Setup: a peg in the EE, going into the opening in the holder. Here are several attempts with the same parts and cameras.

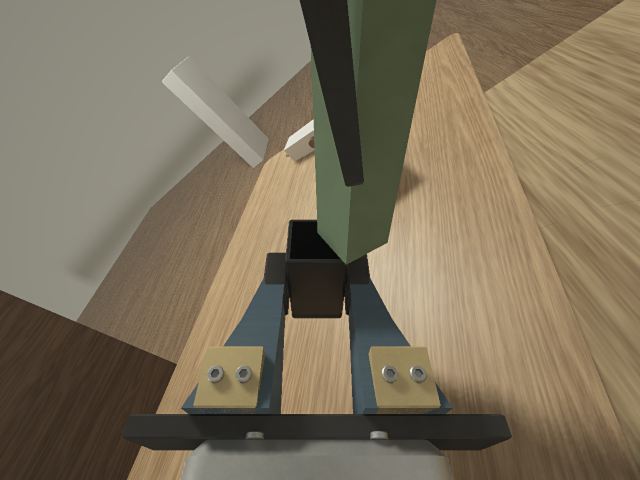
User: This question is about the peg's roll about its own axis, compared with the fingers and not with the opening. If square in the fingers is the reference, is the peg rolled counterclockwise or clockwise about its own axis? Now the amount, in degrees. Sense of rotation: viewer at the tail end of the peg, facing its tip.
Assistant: counterclockwise, 32°
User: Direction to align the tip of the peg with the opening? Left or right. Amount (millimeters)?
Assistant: left, 13.4 mm
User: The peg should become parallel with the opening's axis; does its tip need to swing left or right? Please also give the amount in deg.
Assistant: left, 2°
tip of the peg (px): (351, 237)
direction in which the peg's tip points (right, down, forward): [0.03, 0.69, 0.73]

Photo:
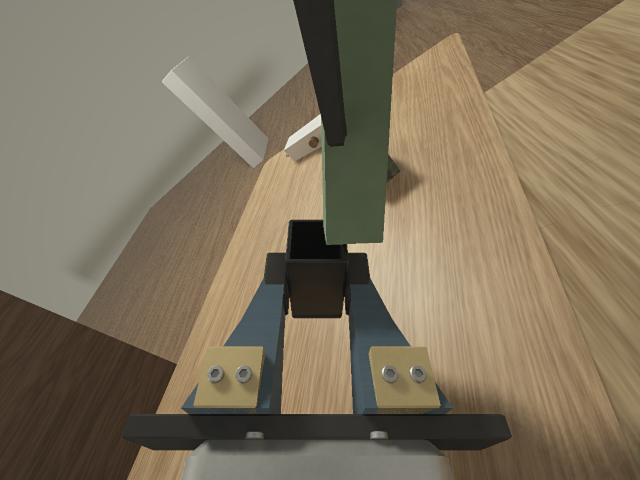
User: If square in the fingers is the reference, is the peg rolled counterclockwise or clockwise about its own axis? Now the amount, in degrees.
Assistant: counterclockwise, 13°
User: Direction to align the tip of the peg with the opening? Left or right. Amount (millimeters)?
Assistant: left, 12.7 mm
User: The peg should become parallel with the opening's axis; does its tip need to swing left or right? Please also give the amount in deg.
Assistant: left, 3°
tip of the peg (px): (350, 233)
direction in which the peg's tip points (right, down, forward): [0.03, 0.92, 0.38]

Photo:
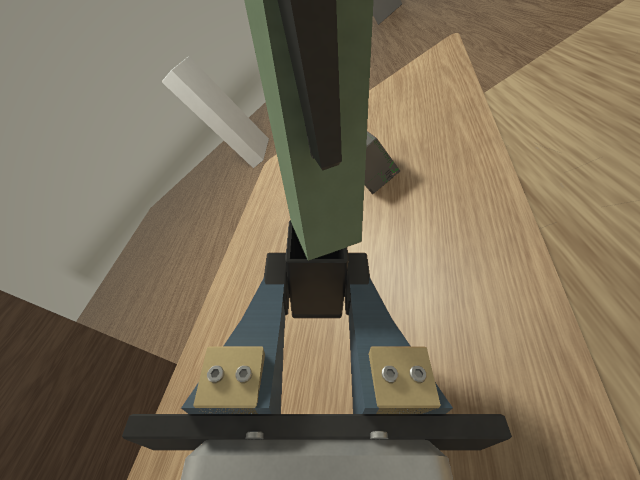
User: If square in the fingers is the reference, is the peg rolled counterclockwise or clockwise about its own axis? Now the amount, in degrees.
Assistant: 0°
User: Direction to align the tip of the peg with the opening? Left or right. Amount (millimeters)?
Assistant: left, 2.9 mm
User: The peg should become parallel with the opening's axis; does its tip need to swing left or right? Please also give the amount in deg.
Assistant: left, 4°
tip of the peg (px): (324, 231)
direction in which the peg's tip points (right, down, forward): [0.08, 0.64, 0.77]

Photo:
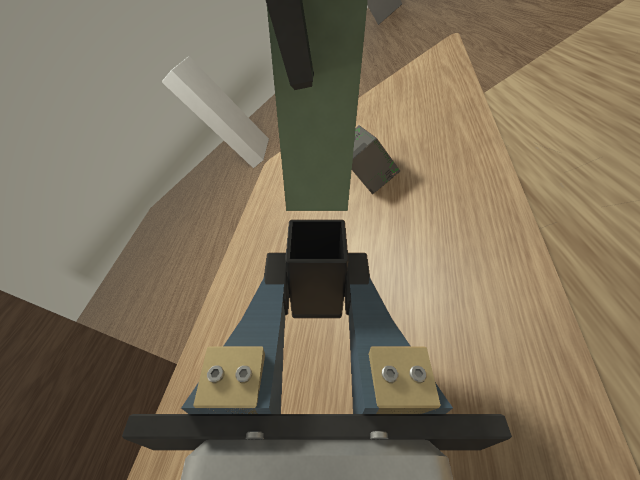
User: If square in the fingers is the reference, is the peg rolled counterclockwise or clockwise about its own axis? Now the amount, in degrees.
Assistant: 0°
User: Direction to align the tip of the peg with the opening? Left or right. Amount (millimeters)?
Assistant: 0.0 mm
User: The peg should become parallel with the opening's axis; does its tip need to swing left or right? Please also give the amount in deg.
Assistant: 0°
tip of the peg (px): (316, 191)
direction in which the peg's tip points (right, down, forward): [0.00, 0.69, 0.72]

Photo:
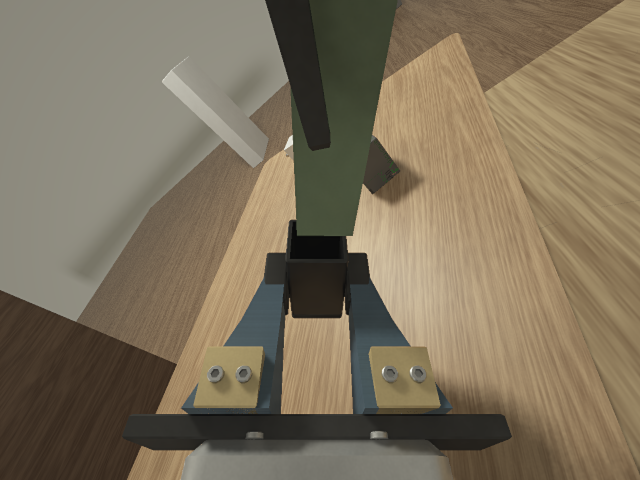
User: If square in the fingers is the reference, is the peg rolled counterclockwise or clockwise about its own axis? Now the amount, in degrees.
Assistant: 0°
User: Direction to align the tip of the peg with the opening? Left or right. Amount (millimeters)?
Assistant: left, 2.7 mm
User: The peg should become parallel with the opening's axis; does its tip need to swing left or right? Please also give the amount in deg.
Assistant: right, 1°
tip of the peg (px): (324, 214)
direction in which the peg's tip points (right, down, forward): [-0.02, 0.60, 0.80]

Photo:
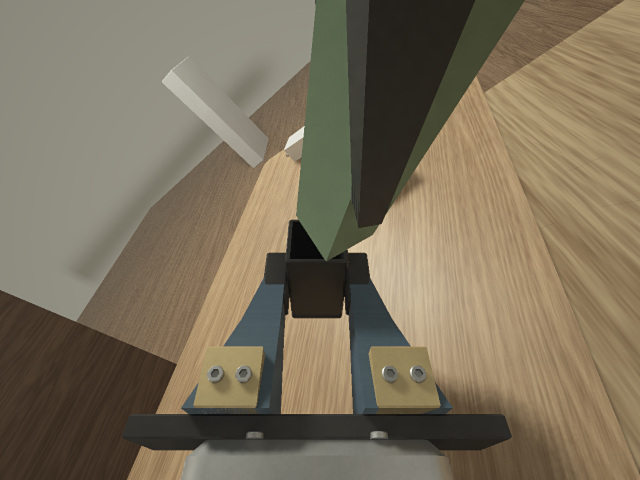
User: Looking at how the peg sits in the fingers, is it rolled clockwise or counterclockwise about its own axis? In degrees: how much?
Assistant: counterclockwise, 23°
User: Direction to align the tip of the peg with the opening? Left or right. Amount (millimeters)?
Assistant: left, 6.2 mm
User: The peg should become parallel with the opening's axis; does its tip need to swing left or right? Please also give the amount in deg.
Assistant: right, 7°
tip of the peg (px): (334, 225)
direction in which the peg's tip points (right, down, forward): [-0.11, 0.40, 0.91]

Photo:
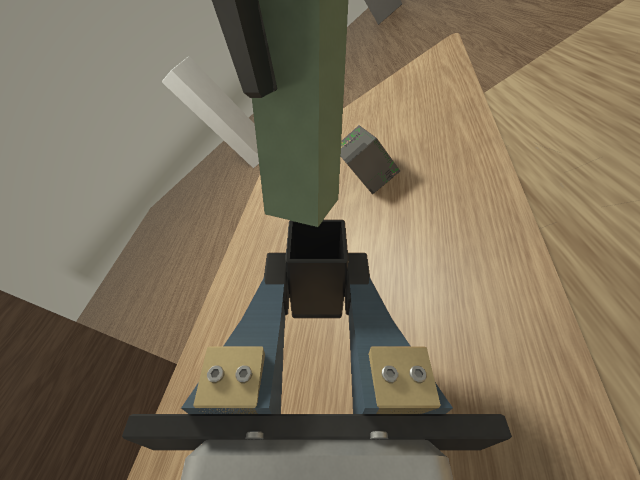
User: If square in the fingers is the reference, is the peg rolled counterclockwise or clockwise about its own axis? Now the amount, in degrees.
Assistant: counterclockwise, 5°
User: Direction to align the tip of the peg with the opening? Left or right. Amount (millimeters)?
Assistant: right, 4.9 mm
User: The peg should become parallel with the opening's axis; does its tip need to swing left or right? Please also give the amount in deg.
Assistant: right, 1°
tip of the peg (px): (302, 206)
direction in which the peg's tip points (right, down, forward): [0.00, 0.81, 0.59]

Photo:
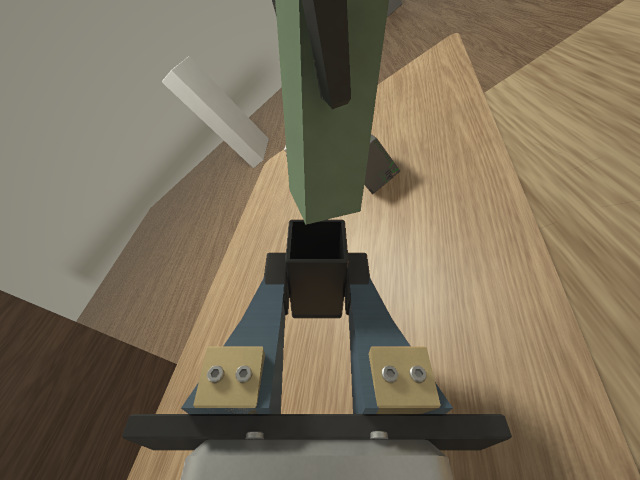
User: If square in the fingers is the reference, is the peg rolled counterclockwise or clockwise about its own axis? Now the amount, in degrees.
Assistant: 0°
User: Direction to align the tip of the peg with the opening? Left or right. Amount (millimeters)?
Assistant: left, 2.3 mm
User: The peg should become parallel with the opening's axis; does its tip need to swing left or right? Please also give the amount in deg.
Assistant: 0°
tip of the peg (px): (323, 200)
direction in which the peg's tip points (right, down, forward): [0.00, 0.70, 0.71]
